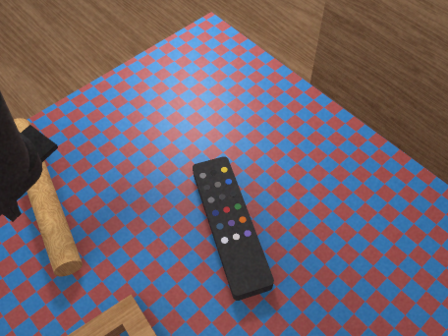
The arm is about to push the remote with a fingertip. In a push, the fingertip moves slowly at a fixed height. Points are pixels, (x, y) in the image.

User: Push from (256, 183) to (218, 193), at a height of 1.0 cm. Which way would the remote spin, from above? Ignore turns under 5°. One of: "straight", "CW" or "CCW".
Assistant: CCW
